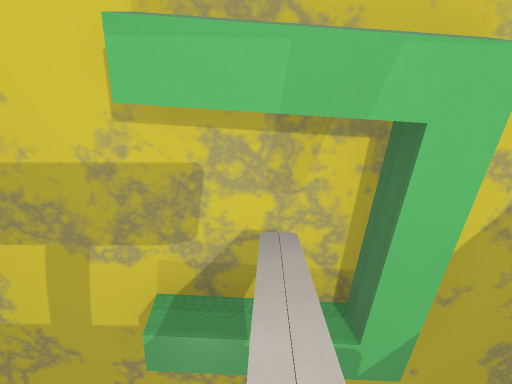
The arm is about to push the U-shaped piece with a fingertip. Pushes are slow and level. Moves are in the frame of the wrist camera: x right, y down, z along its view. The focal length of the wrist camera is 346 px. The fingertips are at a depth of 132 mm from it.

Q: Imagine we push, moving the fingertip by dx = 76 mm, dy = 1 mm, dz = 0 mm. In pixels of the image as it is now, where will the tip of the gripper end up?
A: (475, 239)

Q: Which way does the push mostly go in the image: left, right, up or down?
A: right

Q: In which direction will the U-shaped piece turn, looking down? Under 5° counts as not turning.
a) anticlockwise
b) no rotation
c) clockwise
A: b
